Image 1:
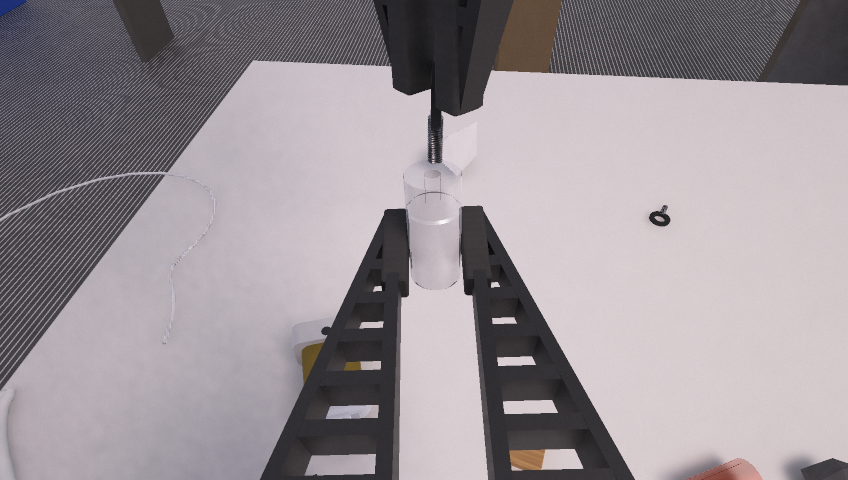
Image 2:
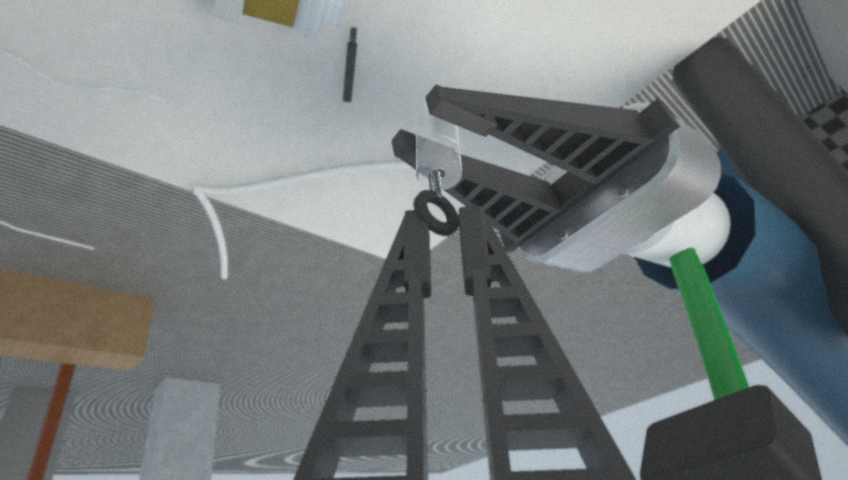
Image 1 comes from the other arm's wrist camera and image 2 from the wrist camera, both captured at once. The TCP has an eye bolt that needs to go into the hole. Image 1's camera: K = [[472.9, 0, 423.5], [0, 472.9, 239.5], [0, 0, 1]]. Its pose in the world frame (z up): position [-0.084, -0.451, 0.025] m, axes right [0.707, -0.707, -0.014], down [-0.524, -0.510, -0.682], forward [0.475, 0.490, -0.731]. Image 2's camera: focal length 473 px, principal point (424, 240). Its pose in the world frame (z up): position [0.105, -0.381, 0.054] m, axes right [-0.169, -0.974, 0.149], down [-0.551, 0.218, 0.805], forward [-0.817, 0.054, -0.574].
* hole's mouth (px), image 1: (432, 174)
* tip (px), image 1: (434, 161)
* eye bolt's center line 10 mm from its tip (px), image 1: (435, 126)
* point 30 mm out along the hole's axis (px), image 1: (428, 58)
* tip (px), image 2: (434, 173)
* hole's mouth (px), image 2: (439, 173)
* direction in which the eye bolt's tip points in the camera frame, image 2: [-0.04, -0.75, 0.66]
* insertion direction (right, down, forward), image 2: [-0.02, -0.78, 0.63]
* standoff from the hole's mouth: 2 mm
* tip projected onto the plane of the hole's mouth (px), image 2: (433, 169)
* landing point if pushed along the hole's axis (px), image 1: (435, 168)

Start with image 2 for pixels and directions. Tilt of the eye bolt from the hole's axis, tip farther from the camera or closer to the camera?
farther

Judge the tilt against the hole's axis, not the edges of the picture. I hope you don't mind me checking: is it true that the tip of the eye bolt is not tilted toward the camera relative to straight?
Yes

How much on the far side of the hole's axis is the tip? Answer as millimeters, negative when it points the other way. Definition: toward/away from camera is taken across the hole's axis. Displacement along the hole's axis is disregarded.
-2

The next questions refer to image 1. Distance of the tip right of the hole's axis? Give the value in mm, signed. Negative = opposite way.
1
